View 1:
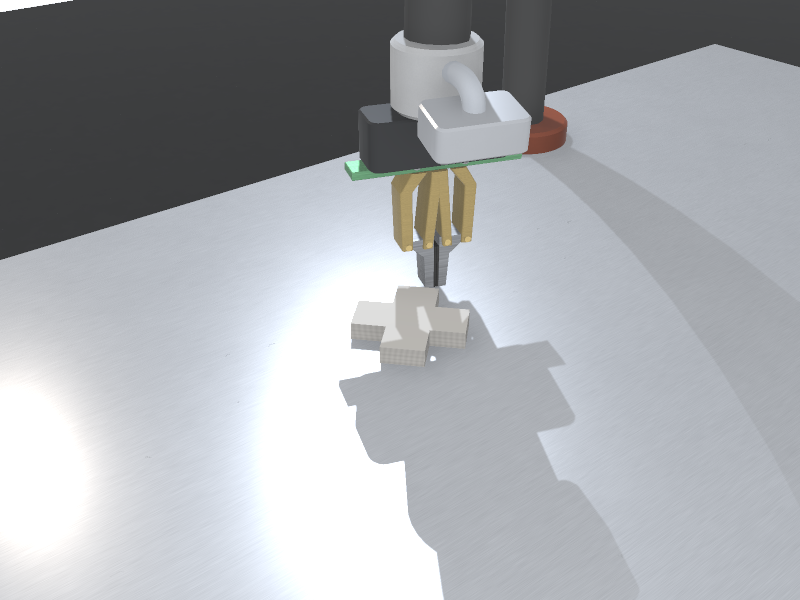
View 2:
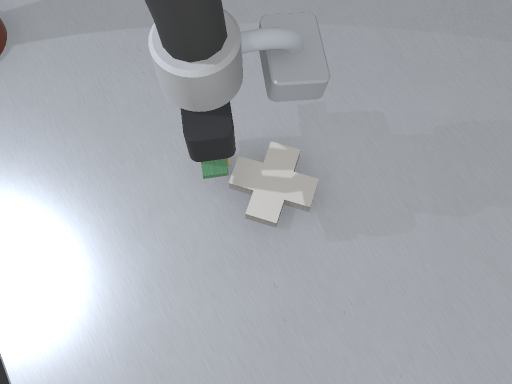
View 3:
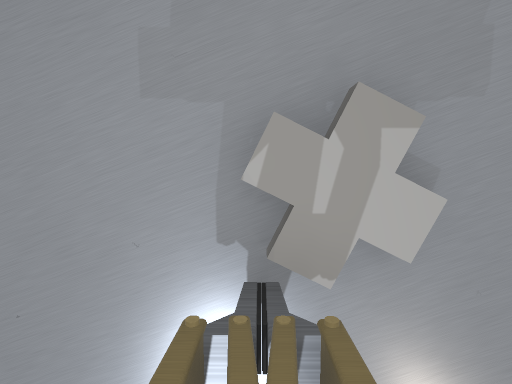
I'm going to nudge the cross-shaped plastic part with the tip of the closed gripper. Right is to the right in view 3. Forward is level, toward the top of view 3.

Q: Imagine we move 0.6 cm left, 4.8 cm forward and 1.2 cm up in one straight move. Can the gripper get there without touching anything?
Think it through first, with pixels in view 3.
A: Path of the gripper's tip: (261, 302) to (245, 195)
Height above the table: 0.6 cm to 1.9 cm
After 1.2 cm, a finger hits the cross-shaped plastic part at (277, 262).
Answer: No
